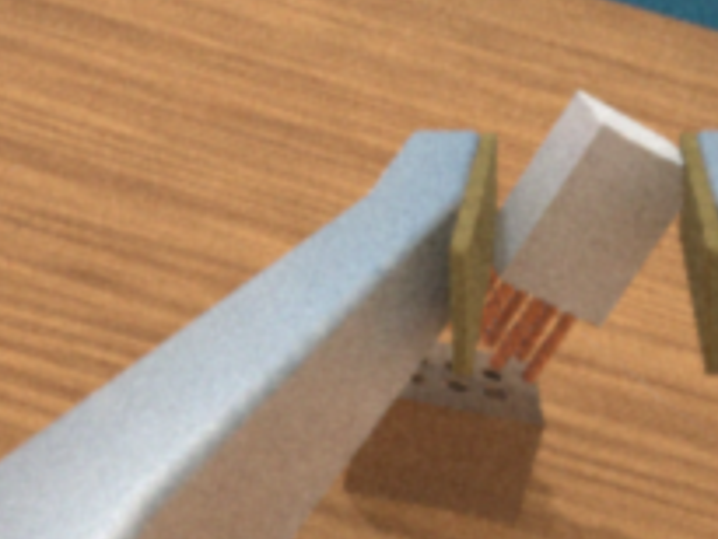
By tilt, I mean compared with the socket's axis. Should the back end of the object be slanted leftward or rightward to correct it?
It should be slanted leftward.

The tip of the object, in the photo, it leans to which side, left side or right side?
left

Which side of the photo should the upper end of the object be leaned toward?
The left.

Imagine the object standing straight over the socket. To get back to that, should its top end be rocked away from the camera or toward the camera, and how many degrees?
Toward the camera, 3 degrees.

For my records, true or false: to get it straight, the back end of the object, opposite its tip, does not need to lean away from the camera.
True

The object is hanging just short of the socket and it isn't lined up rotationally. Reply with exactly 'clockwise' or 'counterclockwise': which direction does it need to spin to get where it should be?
clockwise

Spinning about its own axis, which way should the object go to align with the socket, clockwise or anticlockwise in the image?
It should go clockwise.

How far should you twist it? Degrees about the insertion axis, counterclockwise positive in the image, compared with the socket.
-12

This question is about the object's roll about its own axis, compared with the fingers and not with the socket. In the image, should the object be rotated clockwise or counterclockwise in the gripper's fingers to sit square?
clockwise

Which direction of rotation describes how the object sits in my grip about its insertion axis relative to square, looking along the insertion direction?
Counterclockwise

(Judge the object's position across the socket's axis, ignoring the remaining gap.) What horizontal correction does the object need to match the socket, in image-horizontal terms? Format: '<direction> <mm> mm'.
left 3.6 mm

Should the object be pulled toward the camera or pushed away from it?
pulled

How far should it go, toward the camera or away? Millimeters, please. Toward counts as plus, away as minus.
+1.9 mm
